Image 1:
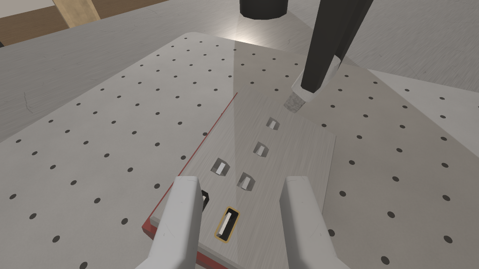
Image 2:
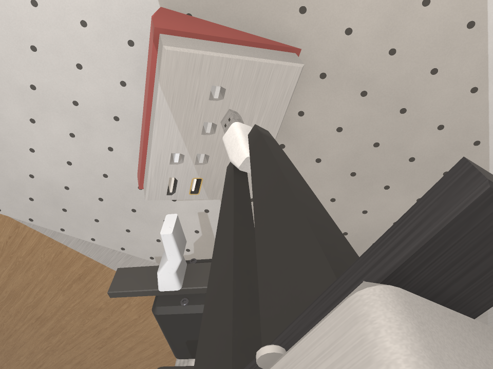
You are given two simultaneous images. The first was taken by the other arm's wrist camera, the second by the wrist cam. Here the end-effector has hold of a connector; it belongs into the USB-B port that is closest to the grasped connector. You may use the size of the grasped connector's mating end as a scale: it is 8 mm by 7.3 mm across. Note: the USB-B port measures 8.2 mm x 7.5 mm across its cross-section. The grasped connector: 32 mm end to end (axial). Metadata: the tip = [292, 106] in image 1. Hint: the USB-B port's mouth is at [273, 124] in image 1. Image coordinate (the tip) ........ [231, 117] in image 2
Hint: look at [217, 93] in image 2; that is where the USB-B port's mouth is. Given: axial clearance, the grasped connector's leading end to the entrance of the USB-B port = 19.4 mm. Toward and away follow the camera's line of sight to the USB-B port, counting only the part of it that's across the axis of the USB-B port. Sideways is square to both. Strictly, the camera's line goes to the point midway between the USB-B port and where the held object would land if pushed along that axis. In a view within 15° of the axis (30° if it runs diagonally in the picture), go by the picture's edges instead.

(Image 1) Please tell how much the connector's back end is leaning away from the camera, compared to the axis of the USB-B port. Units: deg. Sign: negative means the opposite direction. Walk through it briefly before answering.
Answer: If it were straight, the connector would be seen about 51° from end-on
It's seen about 49° from end-on
Its back end leans 51 - 49 = 2° closer to the camera, so its tip points farther from the camera
=> -2
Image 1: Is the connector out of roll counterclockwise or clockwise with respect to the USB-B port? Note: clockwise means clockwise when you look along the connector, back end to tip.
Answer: clockwise
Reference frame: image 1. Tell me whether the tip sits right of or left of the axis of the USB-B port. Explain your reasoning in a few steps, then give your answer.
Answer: Tip at [292, 106], USB-B port at [273, 124]
Gap along the axis ≈ 19.4 mm
Pushed straight in, it lands at [276, 127]
Its miss has a component of 4.1 px right
Scale that way ≈ 1.66 px/mm
Offset = 4.1 / 1.66 = 2.5 mm
=> right
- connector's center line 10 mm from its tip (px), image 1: [301, 94]
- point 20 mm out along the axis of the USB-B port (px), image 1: [289, 102]
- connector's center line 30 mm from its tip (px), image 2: [248, 160]
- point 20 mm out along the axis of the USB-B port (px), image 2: [227, 116]
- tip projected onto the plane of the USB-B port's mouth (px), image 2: [221, 95]
